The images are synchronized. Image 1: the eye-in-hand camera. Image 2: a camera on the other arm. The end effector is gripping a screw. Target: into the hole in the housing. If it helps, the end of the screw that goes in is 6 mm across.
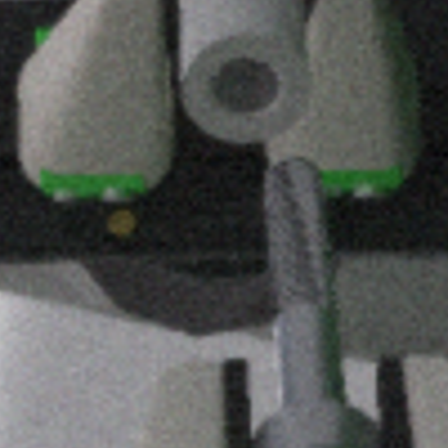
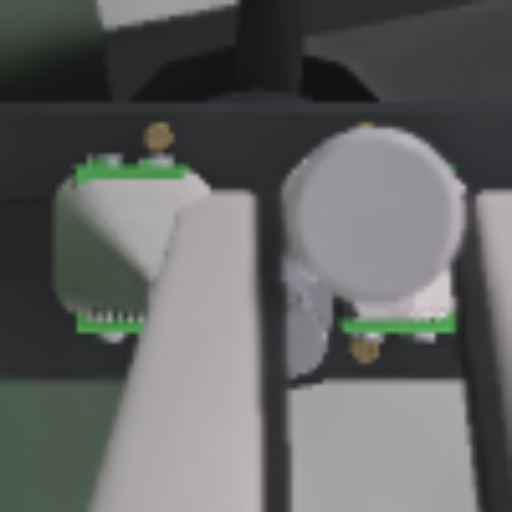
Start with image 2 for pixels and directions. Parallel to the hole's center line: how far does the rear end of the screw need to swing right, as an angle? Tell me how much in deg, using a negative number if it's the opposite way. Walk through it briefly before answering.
Tip at (292, 342)
10 mm back along its center line: (288, 331)
If it were straight, that would be at (288, 336)
The difference has a component of 0.2 px right
At about 11.03 px/mm, that's 0.2 / 11.03 = 0.0 mm
Its rear end leans asin(0.0 / 10) = 0° that way
Answer: 0

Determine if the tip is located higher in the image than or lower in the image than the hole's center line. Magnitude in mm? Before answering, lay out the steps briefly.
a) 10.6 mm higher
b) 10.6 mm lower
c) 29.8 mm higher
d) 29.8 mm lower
Tip at (292, 342), hole at (347, 218)
Gap along the axis ≈ 0.3 mm
Pushed straight in, it lands at (292, 342)
Its miss has a component of 124.1 px toward the bottom of the picture
Scale that way ≈ 11.7 px/mm
Offset = 124.1 / 11.7 = 10.6 mm
Answer: b
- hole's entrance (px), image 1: (246, 89)
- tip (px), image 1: (292, 179)
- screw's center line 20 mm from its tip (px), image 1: (304, 308)
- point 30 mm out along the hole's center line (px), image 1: (258, 300)
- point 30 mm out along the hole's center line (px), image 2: (329, 220)
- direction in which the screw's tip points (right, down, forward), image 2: [0.00, 0.05, -1.00]
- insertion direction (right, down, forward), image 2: [0.00, 0.01, -1.00]
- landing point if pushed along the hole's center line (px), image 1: (292, 178)

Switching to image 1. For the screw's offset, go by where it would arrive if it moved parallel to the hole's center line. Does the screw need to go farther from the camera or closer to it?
Closer to the camera, by 11.0 mm.

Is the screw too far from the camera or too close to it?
Too far from the camera, by 11.0 mm.
